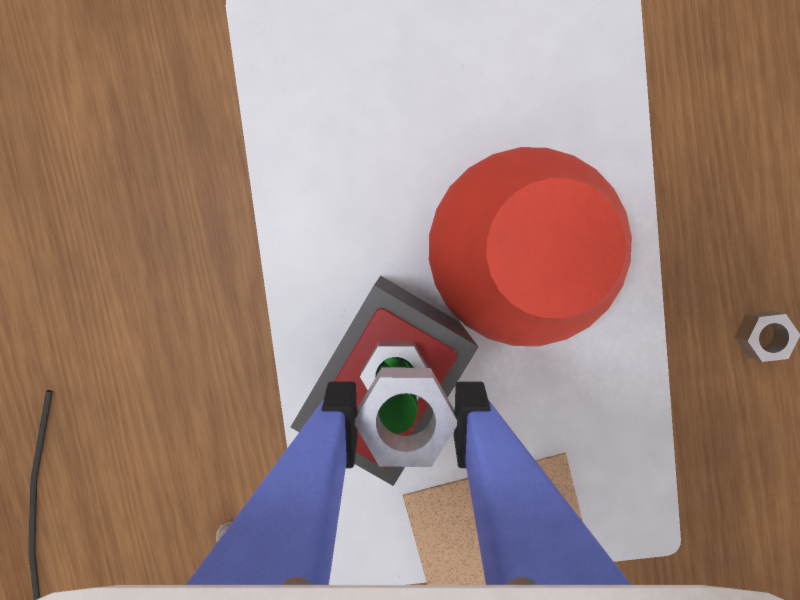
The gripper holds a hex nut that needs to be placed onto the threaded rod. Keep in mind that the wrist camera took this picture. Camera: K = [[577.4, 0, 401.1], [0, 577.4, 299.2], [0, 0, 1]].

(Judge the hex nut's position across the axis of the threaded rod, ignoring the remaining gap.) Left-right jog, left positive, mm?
4 mm
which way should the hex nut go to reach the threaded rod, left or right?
left
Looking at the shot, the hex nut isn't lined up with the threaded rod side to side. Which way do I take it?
Left
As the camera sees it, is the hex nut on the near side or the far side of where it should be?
the near side
